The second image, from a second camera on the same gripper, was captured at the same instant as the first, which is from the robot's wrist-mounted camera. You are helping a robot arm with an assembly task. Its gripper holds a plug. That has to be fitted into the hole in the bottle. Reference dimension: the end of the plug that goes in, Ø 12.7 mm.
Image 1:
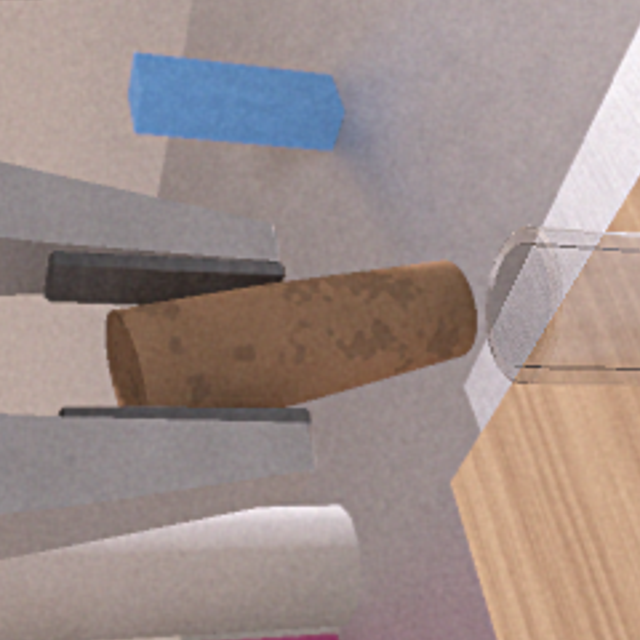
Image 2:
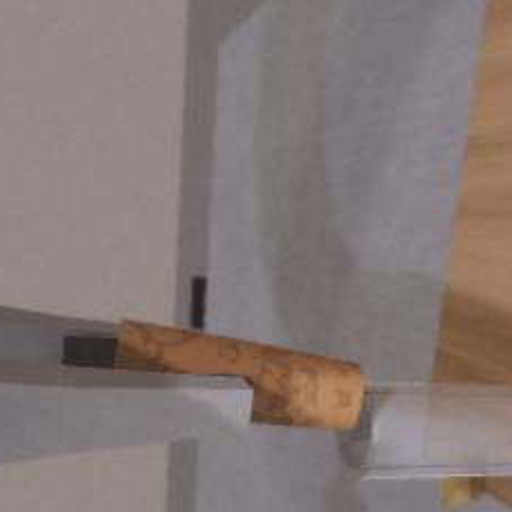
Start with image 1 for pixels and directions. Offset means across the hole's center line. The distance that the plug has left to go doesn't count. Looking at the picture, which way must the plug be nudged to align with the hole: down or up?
Up
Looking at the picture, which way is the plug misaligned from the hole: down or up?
Down
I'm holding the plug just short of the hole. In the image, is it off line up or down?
down
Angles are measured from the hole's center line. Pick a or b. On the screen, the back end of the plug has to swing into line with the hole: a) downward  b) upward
b
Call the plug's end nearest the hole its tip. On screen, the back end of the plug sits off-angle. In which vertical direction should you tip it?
Up
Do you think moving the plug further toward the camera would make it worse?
No
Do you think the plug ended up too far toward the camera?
No
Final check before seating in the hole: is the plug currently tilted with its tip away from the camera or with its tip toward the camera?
It is tilted with its tip 5° away from the camera.
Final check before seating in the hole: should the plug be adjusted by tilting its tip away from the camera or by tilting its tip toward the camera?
It should be adjusted by tilting its tip 5° toward the camera.
